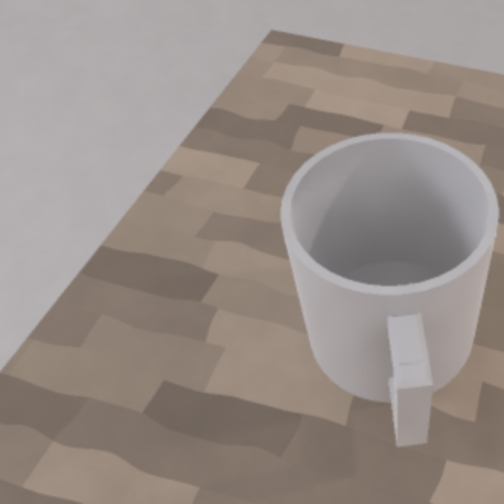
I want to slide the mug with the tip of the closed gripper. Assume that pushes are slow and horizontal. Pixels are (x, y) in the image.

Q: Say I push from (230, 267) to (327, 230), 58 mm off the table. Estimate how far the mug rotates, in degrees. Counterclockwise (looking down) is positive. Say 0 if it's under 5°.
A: -31

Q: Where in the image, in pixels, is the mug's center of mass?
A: (393, 293)

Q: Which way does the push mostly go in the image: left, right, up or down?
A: right
